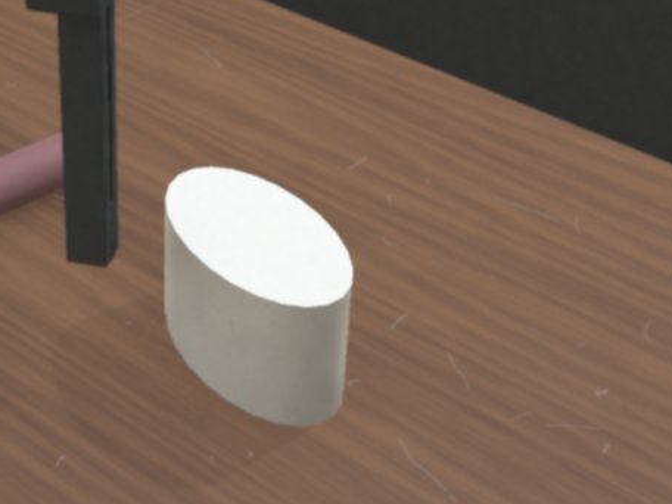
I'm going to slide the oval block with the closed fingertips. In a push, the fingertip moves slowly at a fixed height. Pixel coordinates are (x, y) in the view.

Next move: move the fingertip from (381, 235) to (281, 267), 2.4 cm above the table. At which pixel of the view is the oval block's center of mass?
(253, 291)

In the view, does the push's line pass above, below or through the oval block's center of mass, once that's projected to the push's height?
Through it

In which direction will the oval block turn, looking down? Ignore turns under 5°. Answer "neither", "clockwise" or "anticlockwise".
neither
